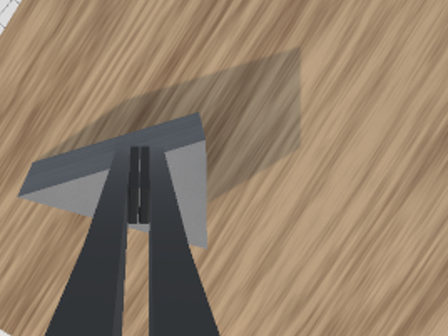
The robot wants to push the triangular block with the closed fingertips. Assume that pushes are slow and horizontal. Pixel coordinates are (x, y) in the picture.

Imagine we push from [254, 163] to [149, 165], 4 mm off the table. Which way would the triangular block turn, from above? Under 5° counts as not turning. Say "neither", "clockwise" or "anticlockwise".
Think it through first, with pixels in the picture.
In the picture, it goes mostly left.
The center of mass is at [143, 177]. Projected to the push's height, it's at [143, 165].
The push's line passes through the center of mass.
Pushing left, through the center of mass, slides it with almost no turn.
Answer: neither
